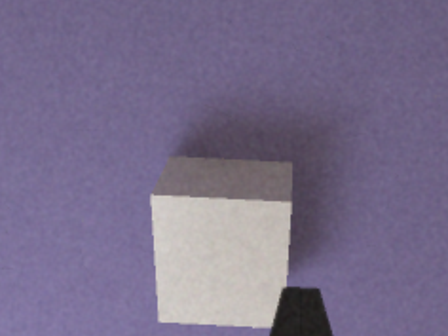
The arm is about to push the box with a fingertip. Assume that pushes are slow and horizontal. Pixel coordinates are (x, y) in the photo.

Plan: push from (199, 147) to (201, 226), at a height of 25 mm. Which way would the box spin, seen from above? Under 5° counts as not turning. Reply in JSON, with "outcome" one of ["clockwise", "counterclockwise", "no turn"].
{"outcome": "counterclockwise"}
